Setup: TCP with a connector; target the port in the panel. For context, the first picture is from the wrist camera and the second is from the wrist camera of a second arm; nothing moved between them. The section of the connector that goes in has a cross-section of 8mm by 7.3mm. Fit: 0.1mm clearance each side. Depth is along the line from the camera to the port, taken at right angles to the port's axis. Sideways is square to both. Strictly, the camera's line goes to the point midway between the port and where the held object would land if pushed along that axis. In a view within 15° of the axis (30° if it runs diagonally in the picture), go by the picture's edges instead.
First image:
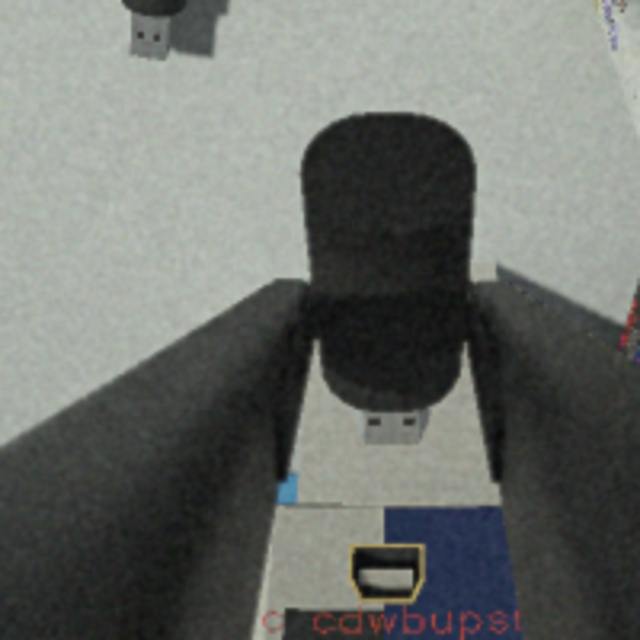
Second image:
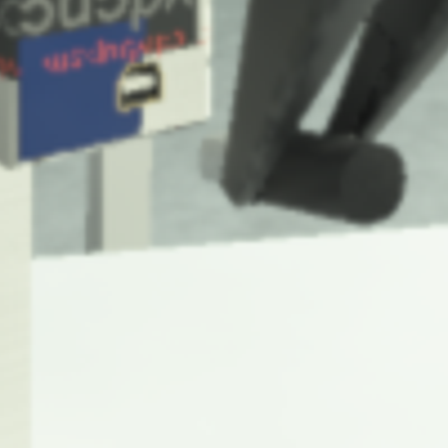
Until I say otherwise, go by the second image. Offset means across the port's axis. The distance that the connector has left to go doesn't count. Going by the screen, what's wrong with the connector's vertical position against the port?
It's low

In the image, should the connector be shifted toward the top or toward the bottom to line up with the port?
Toward the top

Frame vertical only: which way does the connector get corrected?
Toward the top

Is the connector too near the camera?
No

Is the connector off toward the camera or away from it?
away

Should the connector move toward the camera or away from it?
toward

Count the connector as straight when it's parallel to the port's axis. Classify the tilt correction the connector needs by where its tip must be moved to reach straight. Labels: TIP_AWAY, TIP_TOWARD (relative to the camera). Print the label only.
TIP_TOWARD

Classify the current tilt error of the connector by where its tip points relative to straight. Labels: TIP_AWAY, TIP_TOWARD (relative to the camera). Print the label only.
TIP_AWAY

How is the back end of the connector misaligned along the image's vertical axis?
Tilted up

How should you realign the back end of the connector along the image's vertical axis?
Tilt it down

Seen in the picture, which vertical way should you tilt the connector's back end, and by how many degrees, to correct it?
Down, 10°
